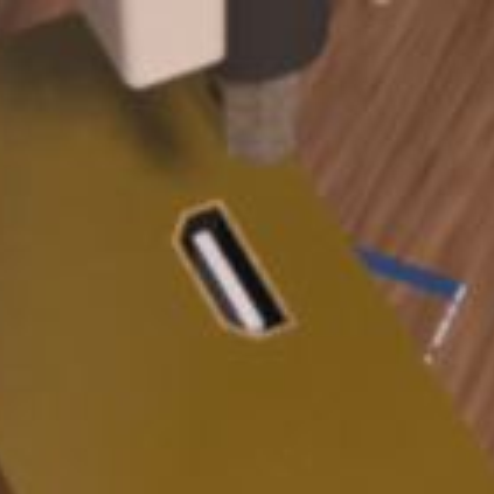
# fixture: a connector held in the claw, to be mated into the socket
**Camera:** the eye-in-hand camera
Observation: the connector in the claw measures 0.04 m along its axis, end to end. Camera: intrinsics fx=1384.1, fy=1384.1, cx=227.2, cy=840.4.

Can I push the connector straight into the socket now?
Yes. It's lined up and straight, so slide it straight in.
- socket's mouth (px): [227, 272]
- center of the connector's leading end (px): [225, 102]
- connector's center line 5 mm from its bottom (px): [225, 43]
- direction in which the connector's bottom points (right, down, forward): [0.00, 0.35, 0.94]
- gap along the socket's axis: 17.3 mm
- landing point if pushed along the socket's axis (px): [225, 272]
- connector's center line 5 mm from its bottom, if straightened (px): [225, 43]
